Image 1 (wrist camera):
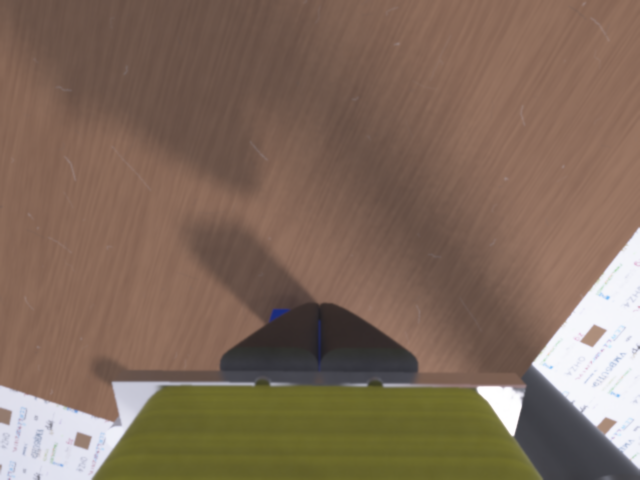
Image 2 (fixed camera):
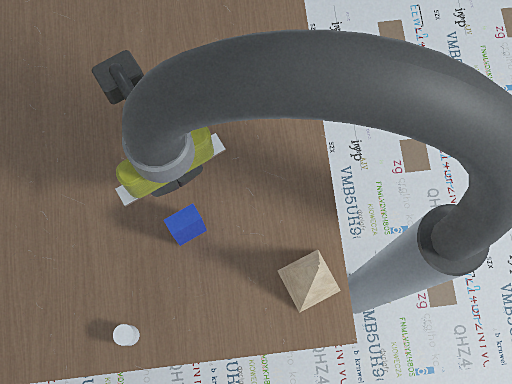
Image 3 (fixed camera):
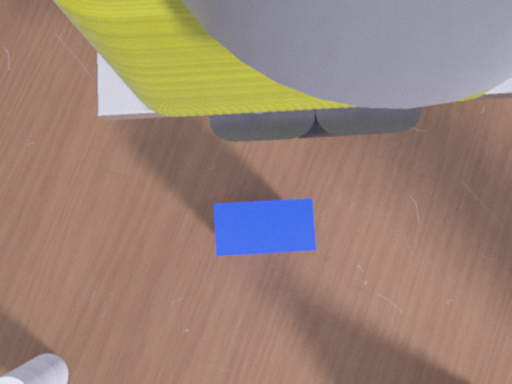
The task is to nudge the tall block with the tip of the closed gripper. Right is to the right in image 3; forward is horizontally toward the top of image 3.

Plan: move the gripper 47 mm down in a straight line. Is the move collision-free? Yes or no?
Yes
